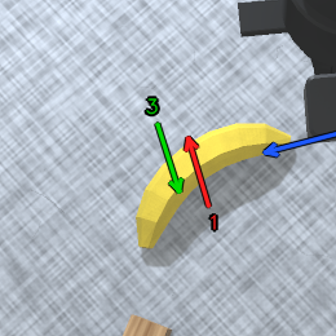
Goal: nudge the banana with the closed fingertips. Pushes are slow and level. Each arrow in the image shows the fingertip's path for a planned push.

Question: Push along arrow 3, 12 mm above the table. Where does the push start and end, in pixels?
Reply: From [157, 124] to [179, 191]

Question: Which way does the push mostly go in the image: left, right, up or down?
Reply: down

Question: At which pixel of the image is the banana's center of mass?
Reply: [200, 169]

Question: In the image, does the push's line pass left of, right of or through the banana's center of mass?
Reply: Left of it

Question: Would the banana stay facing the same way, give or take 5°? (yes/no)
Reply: no
